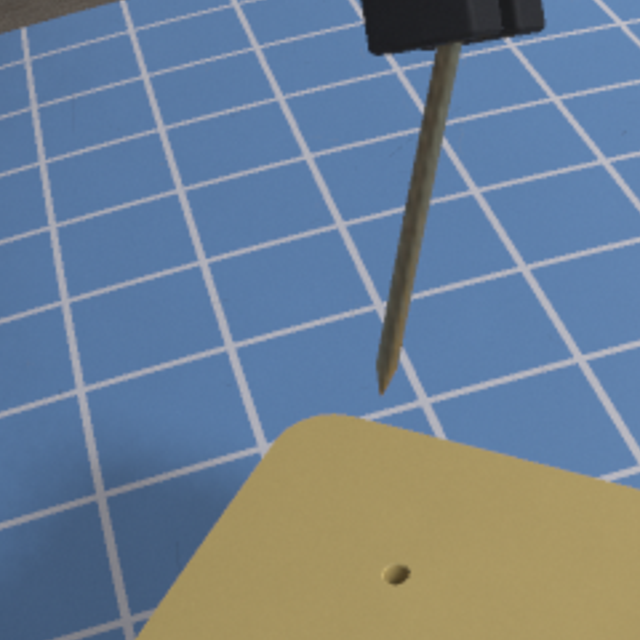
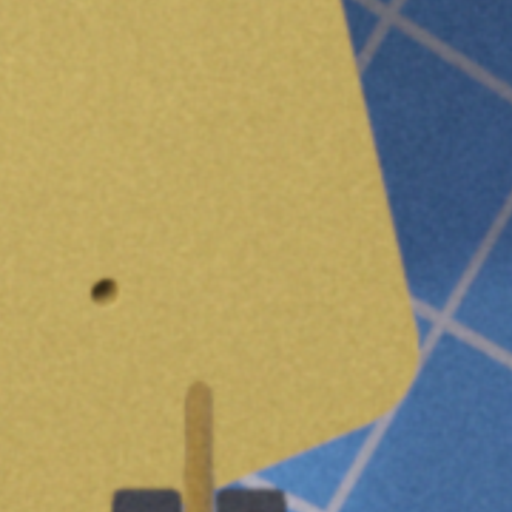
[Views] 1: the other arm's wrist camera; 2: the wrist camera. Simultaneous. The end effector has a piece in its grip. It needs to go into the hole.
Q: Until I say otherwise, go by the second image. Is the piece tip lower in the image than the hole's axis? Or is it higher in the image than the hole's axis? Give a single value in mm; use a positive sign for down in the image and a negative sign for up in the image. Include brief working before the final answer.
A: Tip at [199, 381], hole at [106, 293]
Gap along the axis ≈ 27.7 mm
Pushed straight in, it lands at [95, 285]
Its miss has a component of 9.7 px up in the image
Scale that way ≈ 9.82 px/mm
Offset = 9.7 / 9.82 = 1.0 mm
Final answer: -1.0

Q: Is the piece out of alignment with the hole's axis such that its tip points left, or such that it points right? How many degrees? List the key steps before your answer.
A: Tip at [199, 381]
20 mm back along its center line: [199, 468]
If it were straight, that would be at [295, 470]
The difference has a component of 90.5 px left
At about 12.34 px/mm, that's 90.5 / 12.34 = 7.3 mm
Its back end leans asin(7.3 / 20) = 21° that way, so its tip points right
Final answer: 21 deg right
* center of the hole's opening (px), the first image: [396, 573]
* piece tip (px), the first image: [381, 395]
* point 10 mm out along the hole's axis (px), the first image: [386, 515]
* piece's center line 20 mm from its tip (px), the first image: [416, 212]
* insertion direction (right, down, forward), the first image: [0.06, 0.65, 0.76]
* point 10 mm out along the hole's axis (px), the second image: [140, 325]
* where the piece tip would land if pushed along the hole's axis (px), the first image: [408, 571]
